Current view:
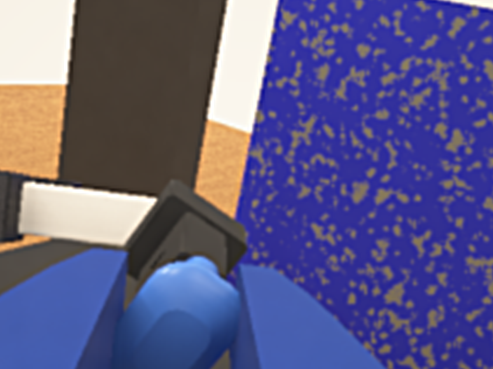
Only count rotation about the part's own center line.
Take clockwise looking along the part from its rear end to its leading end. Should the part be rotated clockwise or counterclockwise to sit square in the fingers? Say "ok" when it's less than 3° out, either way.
counterclockwise
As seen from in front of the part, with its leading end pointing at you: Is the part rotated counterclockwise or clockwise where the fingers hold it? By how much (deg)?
counterclockwise, 29°
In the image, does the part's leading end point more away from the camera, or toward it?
away
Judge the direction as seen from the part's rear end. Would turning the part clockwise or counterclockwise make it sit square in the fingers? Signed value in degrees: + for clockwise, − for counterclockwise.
-29
